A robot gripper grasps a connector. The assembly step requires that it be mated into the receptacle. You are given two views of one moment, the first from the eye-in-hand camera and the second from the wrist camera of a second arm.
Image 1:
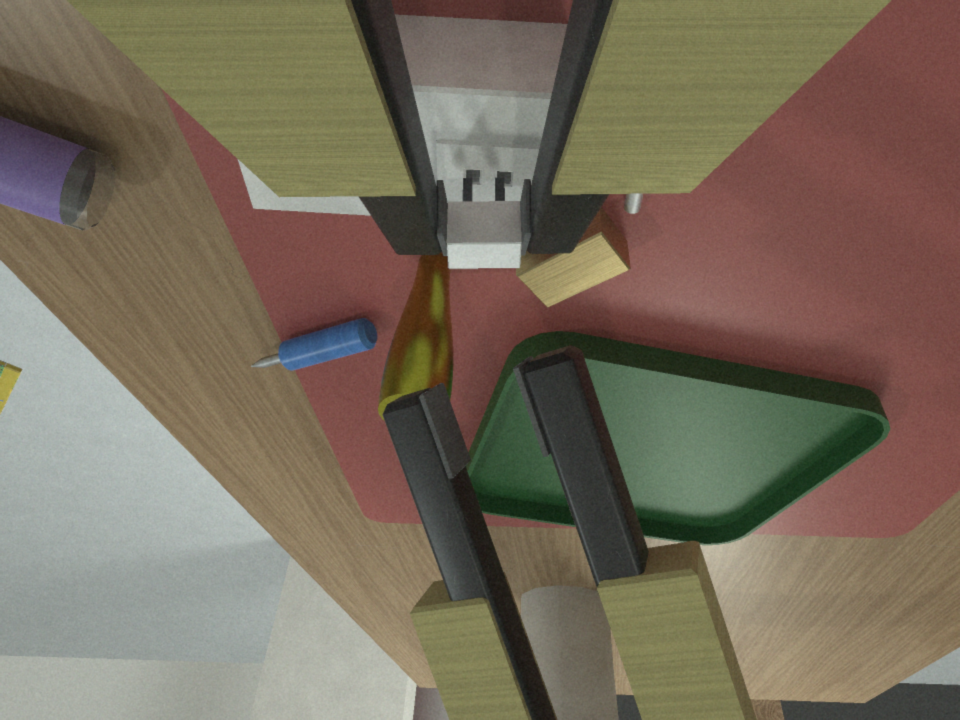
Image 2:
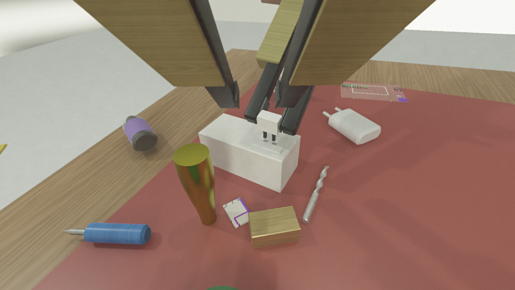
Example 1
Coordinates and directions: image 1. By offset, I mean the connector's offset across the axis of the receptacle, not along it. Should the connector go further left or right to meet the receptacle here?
right
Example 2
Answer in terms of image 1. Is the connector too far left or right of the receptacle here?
left
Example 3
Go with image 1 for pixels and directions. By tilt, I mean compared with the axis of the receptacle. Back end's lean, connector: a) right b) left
a
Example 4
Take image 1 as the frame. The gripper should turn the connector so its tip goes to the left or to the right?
So the tip goes to the right.
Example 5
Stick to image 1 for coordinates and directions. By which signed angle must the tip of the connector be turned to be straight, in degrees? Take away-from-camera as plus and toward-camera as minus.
+7.0°
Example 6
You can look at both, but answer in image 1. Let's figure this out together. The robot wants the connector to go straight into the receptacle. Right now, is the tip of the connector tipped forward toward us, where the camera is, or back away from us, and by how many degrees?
Forward toward us, 7.0 degrees.
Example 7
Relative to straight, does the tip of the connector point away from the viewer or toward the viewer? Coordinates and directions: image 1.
toward
